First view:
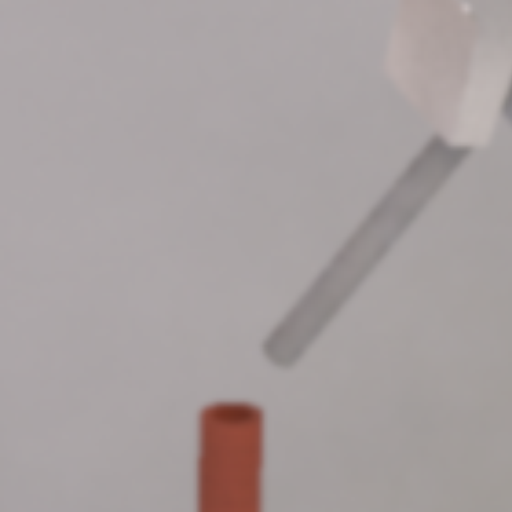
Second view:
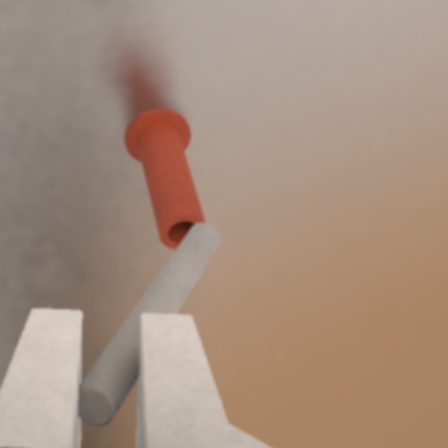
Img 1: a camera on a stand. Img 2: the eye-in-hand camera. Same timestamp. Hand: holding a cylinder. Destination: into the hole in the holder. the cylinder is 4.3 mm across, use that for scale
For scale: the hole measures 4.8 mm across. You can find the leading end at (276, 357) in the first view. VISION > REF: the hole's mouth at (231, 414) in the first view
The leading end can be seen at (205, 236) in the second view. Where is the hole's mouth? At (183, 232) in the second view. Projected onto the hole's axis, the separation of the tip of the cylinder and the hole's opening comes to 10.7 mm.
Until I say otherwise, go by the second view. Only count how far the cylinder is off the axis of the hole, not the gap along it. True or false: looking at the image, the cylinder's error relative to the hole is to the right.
True

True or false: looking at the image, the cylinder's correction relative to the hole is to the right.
False

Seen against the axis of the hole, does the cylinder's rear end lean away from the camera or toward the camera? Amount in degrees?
30° toward

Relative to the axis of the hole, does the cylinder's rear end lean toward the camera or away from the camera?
toward

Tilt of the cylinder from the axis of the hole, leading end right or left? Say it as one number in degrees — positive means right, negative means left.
19

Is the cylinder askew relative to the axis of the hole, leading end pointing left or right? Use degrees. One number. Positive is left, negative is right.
-19

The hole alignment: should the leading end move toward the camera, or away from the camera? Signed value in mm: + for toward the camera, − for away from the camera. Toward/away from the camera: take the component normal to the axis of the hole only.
-9.4

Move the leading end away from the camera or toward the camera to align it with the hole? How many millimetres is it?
9.4 mm away
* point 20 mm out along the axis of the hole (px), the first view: (236, 252)
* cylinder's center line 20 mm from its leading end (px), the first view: (381, 229)
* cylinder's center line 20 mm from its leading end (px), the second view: (166, 295)
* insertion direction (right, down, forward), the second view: [-0.07, -0.57, 0.82]
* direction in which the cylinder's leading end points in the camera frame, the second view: [0.38, -0.19, 0.91]
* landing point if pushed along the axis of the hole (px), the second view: (189, 184)
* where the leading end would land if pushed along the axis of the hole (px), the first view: (273, 444)

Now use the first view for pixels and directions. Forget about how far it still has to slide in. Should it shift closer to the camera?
No

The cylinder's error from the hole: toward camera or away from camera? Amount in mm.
Toward camera, 8.5 mm.
